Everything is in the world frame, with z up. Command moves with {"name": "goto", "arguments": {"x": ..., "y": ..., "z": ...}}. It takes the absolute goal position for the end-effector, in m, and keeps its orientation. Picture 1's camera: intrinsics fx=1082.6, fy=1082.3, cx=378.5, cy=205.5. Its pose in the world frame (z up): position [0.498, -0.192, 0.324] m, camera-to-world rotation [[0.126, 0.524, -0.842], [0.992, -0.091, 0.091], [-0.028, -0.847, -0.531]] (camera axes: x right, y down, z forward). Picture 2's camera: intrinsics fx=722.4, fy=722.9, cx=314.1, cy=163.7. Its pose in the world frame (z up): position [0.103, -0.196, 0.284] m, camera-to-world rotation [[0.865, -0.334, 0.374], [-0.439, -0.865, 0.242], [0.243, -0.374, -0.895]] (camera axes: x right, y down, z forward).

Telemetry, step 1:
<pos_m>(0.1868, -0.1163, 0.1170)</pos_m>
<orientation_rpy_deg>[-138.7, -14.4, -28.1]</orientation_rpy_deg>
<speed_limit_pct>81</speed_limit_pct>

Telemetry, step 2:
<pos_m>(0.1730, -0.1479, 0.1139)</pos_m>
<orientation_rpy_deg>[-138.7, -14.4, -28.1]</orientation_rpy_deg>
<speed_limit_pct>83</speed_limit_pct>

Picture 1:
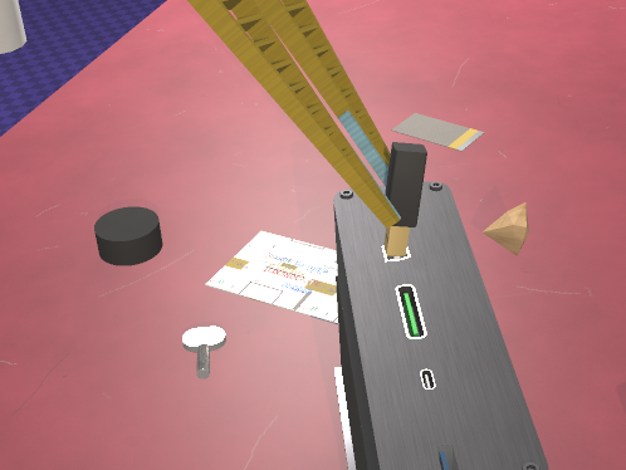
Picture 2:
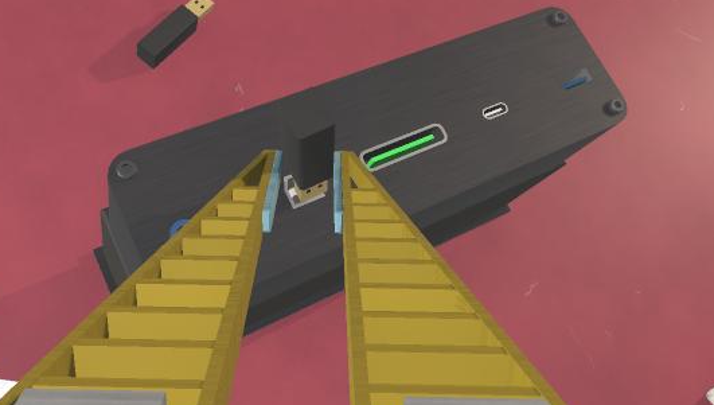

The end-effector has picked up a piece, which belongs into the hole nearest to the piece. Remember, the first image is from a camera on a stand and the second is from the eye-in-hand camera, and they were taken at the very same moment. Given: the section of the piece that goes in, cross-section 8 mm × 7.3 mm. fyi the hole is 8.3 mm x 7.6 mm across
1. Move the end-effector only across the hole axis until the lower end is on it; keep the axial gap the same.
{"name": "goto", "arguments": {"x": 0.1716, "y": -0.1472, "z": 0.1139}}
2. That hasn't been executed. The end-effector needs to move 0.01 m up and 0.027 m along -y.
{"name": "goto", "arguments": {"x": 0.1730, "y": -0.1749, "z": 0.1239}}
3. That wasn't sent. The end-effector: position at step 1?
(0.1868, -0.1163, 0.1170)
